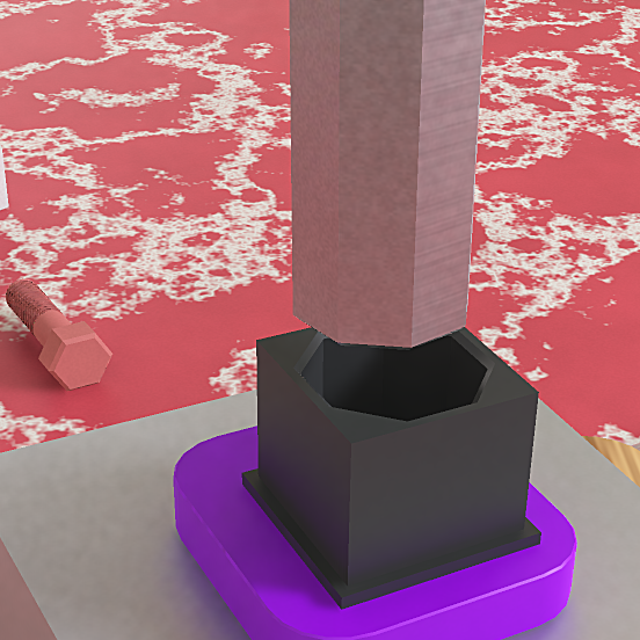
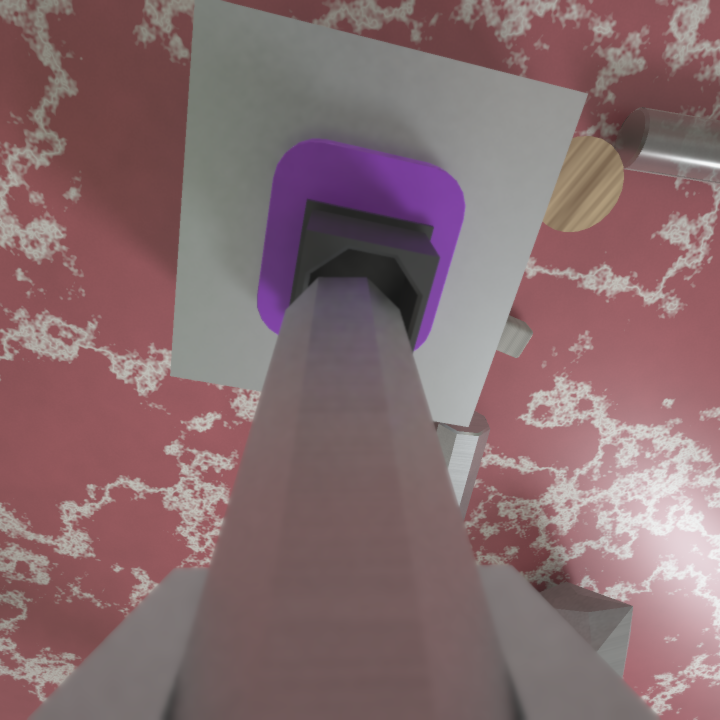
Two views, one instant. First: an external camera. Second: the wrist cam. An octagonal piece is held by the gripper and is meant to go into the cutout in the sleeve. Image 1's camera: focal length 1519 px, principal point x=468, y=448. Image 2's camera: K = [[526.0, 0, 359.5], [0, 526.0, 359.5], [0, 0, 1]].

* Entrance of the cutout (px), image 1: x=395, y=365
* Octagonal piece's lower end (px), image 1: x=382, y=309
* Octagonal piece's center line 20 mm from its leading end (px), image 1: x=385, y=181
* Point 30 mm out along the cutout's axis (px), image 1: x=403, y=182
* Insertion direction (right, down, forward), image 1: [-0.07, 0.82, 0.56]
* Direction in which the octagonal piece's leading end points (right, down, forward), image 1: [-0.05, 0.84, 0.54]
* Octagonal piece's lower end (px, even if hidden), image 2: x=342, y=330
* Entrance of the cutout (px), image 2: x=359, y=307
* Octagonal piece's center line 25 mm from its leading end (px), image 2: x=343, y=380
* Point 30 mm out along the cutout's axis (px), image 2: x=363, y=362
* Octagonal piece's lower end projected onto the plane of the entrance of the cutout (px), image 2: x=343, y=311
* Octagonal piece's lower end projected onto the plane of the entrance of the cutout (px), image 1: x=379, y=377

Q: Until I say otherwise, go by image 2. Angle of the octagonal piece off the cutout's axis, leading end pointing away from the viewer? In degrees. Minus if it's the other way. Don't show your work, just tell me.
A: +1.4

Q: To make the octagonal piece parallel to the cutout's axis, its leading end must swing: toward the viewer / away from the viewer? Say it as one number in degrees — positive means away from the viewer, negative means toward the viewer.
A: -1.4

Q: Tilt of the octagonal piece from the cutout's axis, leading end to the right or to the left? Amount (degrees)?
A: Left, 0.4°

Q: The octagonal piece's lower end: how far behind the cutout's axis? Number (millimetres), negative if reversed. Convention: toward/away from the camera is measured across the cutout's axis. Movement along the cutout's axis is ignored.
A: +1.0

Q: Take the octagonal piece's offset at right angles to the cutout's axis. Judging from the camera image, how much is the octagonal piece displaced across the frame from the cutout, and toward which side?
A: 4.1 mm toward the left

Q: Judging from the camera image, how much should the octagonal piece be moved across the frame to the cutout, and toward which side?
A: 4.1 mm toward the right
